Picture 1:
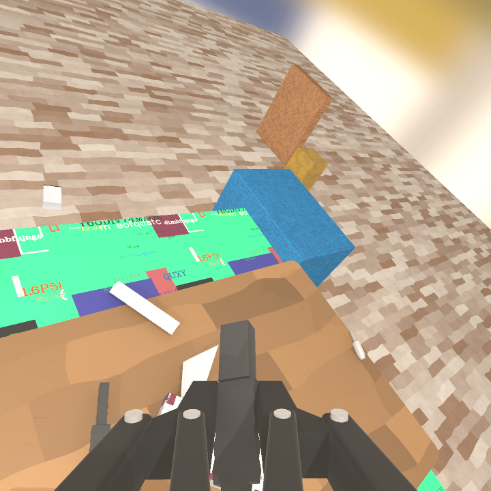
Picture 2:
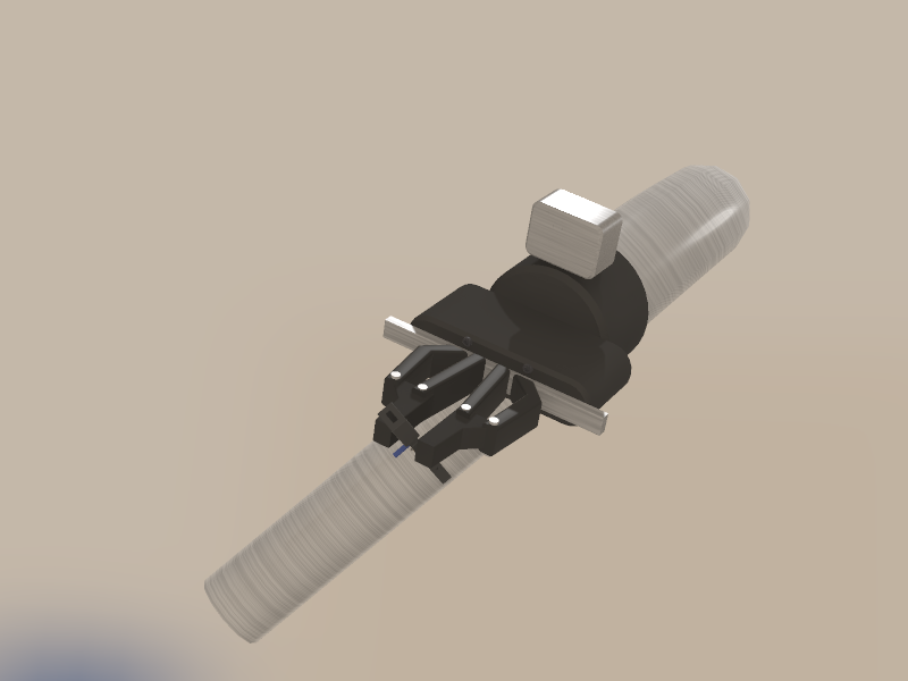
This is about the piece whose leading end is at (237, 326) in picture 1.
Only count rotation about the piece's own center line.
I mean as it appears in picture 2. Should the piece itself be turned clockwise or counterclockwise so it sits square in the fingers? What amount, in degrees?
22° counterclockwise

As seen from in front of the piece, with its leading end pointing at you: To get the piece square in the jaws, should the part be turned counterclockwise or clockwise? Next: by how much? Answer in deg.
22° counterclockwise

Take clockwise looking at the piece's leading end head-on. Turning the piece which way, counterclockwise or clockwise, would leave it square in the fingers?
Counterclockwise

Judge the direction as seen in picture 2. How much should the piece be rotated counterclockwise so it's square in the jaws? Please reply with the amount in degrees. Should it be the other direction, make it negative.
22
